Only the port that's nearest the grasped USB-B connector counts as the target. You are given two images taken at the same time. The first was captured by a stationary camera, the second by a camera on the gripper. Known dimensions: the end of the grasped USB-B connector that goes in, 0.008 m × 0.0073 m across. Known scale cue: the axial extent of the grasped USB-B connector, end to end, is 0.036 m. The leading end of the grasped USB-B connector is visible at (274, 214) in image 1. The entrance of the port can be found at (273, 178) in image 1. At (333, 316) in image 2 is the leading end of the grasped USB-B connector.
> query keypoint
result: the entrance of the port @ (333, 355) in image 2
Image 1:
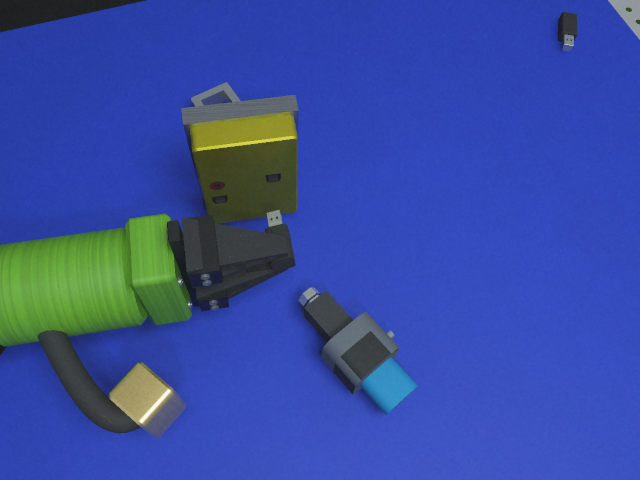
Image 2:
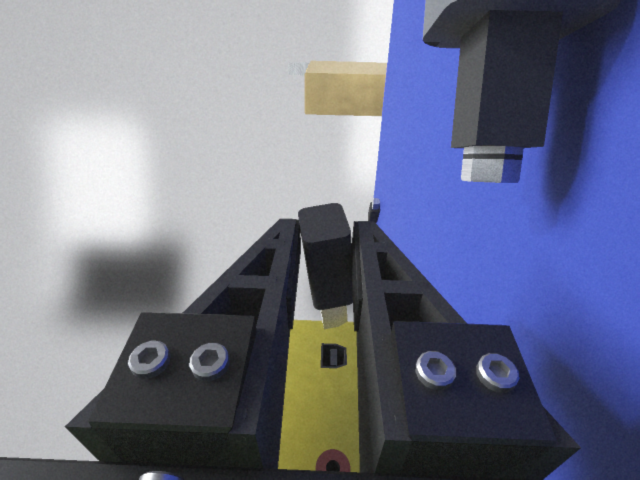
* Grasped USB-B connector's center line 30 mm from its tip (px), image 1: (281, 255)
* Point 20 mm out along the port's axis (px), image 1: (278, 204)
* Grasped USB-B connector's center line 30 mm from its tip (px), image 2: (325, 241)
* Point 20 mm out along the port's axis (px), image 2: (336, 321)
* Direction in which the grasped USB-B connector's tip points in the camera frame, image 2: [0.09, 0.75, 0.66]
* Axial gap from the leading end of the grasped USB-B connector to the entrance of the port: 27 mm
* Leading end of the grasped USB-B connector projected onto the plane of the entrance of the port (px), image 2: (330, 364)
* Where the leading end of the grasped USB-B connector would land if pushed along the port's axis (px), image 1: (267, 177)
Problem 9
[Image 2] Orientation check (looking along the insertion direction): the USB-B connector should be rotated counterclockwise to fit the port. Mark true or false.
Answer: False
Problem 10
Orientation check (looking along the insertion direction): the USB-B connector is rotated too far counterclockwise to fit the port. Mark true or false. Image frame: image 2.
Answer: True
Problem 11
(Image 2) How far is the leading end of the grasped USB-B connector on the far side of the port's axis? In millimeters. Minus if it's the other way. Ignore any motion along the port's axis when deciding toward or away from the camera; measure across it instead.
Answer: -4
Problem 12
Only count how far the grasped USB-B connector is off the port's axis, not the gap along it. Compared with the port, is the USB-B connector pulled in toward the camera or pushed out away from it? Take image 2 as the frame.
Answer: Pulled in
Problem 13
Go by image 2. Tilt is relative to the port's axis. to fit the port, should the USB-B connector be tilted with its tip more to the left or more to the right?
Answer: left
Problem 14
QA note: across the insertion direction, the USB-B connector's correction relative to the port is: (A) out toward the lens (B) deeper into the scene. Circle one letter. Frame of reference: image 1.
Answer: B
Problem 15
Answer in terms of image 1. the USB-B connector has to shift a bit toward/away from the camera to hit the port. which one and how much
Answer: away, 1 mm
